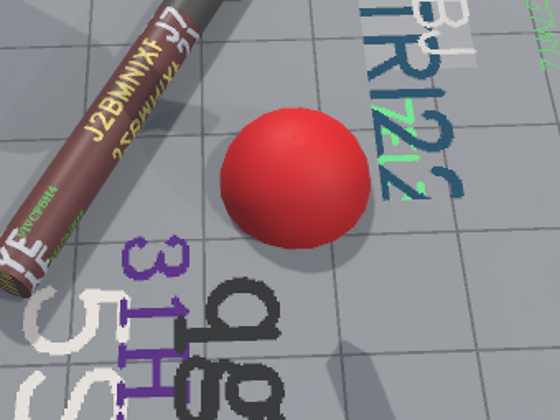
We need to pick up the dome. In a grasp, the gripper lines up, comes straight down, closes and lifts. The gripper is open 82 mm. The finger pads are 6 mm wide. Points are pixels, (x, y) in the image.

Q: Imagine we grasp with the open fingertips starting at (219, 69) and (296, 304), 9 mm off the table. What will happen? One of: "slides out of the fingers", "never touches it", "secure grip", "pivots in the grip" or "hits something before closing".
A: slides out of the fingers
